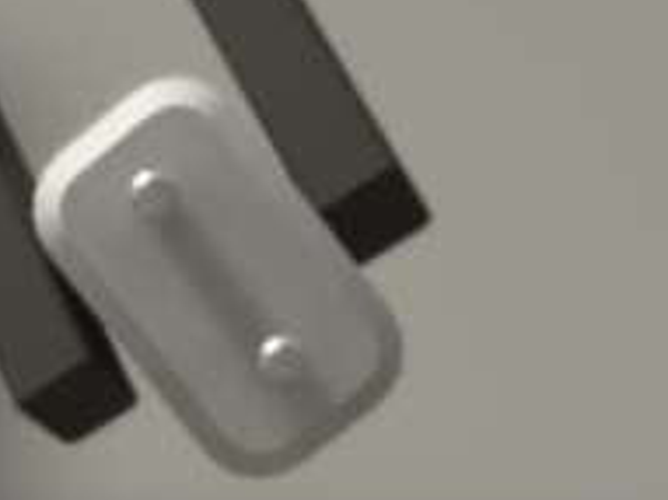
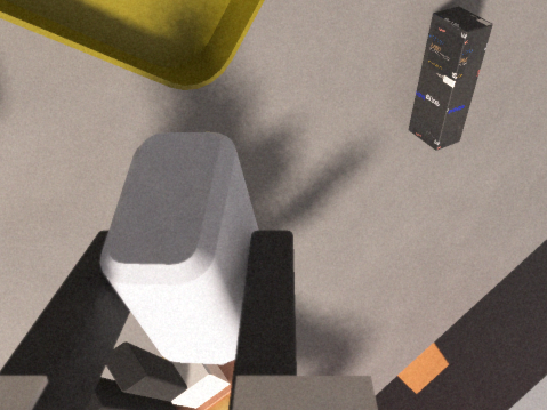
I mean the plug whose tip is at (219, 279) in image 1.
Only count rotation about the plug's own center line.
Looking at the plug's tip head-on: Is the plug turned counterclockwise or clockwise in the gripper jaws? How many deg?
6° counterclockwise
